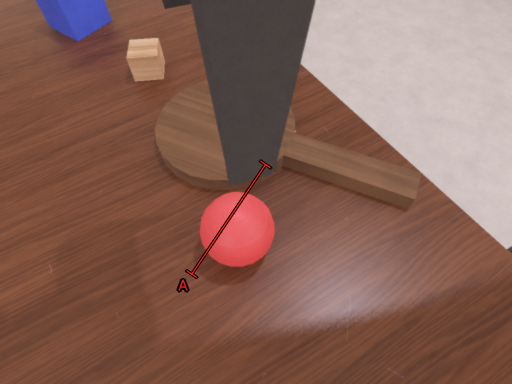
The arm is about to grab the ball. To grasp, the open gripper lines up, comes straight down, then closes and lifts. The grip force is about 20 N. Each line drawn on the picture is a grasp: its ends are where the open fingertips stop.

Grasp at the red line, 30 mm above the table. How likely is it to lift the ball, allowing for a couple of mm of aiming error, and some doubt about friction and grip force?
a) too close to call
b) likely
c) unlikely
b
